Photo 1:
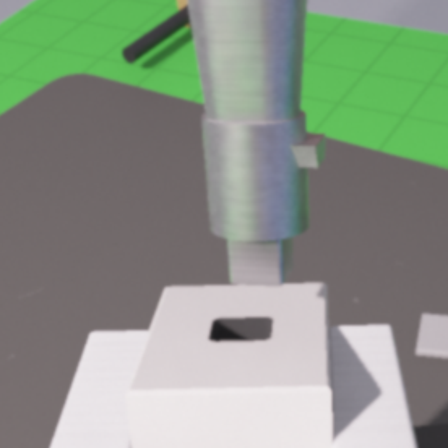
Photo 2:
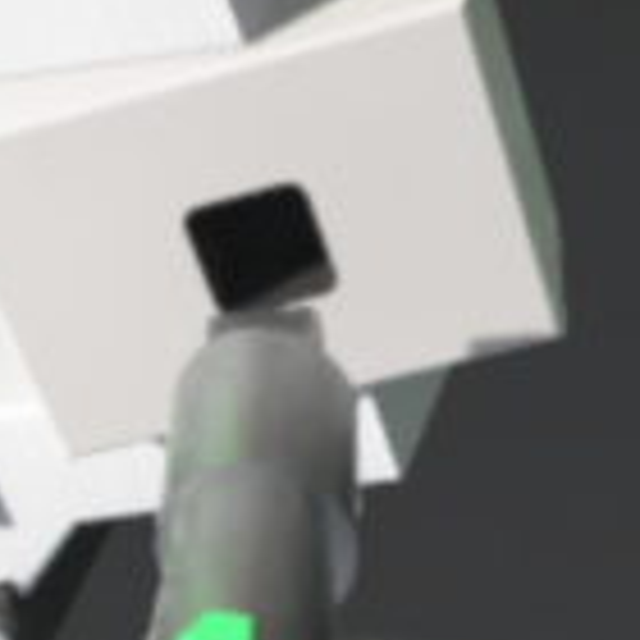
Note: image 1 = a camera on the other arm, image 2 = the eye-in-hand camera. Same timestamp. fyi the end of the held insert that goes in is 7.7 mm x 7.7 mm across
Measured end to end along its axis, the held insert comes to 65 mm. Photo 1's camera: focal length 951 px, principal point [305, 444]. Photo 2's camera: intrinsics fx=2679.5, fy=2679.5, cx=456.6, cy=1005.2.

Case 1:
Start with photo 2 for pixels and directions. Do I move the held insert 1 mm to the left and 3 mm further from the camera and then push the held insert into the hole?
No. That move goes the wrong way. Roll the held insert 11 degrees anticlockwise, as seen from its tail end. Move the held insert 1 mm to the left and 3 mm nearer to the camera. Then slide it straight in.

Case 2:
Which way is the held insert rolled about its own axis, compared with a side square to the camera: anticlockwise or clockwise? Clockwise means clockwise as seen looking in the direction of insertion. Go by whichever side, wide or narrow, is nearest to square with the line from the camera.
anticlockwise

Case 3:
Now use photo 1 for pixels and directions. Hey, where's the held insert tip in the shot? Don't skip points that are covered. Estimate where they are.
[262, 276]

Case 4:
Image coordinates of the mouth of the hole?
[241, 328]

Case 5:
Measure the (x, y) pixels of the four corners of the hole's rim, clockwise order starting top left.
[213, 318], [272, 316], [270, 340], [208, 341]

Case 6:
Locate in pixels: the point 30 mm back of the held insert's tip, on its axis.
[250, 45]

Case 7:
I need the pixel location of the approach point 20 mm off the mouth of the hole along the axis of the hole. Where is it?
[232, 190]

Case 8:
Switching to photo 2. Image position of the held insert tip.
[269, 357]

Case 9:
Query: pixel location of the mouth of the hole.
[261, 251]

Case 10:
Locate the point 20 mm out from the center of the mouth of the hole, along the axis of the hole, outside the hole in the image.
[248, 416]

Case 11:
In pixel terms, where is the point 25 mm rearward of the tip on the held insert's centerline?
[254, 583]

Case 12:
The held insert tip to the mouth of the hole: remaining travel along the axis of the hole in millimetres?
8 mm

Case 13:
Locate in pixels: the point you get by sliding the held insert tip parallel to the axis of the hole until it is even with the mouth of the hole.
[273, 294]

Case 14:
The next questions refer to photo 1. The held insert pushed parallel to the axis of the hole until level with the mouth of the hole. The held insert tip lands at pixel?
[265, 329]
